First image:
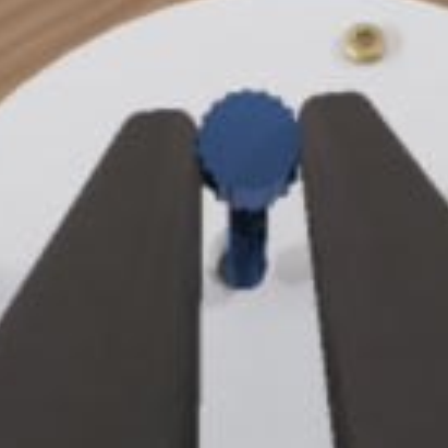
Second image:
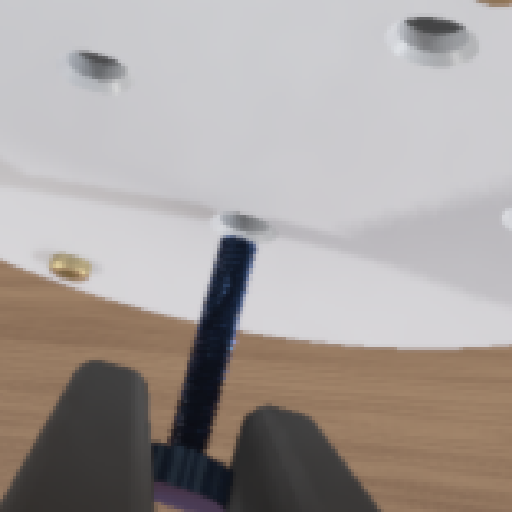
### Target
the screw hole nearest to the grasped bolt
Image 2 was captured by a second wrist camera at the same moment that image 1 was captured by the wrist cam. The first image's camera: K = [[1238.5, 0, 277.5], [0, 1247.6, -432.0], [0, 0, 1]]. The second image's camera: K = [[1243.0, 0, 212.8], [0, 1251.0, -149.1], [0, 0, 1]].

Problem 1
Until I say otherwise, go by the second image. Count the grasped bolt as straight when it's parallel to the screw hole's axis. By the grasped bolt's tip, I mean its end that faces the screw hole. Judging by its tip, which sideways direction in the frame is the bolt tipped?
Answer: Right
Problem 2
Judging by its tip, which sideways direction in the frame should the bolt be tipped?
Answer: Left
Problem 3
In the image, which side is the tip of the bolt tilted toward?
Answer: Right
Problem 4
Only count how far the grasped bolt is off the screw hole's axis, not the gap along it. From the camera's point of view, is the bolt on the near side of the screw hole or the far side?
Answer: The near side.
